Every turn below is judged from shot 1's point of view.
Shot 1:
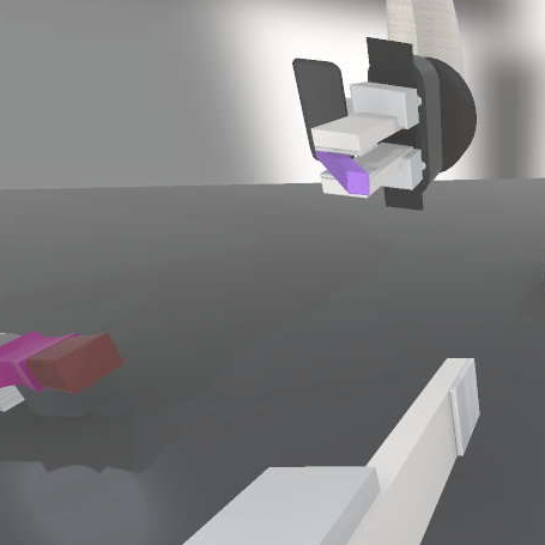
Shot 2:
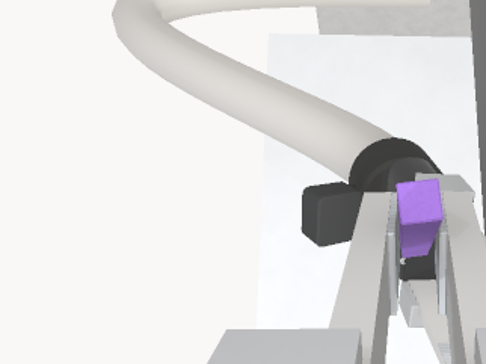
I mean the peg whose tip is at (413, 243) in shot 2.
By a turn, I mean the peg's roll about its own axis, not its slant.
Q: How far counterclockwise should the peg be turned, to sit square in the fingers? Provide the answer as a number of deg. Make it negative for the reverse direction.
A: 6.7

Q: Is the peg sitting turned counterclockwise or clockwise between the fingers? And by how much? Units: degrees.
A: 6.7 degrees clockwise
